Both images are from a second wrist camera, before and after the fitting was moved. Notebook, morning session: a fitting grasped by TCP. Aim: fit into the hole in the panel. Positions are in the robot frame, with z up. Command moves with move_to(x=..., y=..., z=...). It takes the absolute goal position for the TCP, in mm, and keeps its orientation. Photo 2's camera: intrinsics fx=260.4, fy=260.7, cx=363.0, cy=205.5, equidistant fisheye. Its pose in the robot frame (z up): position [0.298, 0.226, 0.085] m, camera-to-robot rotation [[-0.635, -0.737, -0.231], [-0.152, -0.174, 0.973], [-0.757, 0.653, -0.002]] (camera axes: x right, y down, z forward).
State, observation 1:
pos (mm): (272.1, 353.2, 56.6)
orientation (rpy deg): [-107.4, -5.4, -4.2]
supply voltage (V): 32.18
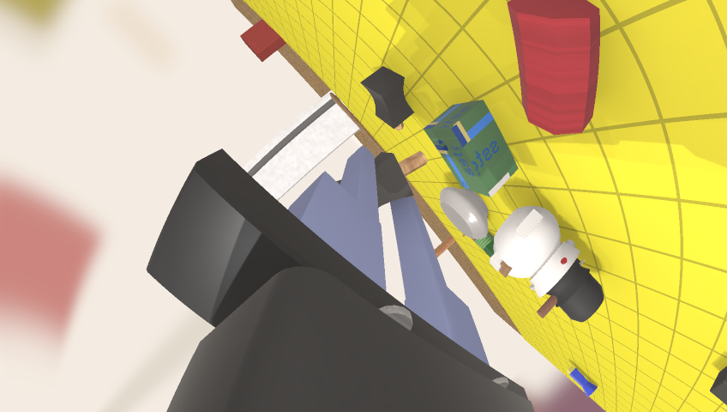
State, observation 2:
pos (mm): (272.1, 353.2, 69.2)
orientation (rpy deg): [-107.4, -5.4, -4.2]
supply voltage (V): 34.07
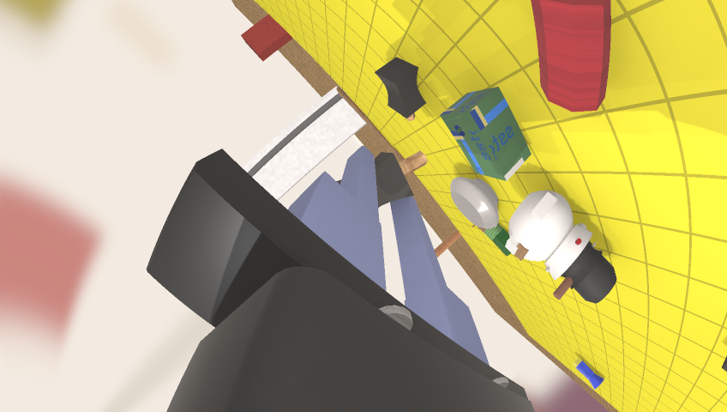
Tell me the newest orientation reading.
[-107.4, -5.4, -4.2]
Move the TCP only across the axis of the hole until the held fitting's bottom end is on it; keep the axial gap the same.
move_to(x=271.4, y=348.3, z=69.2)
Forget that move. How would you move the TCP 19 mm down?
move_to(x=272.1, y=353.2, z=50.2)
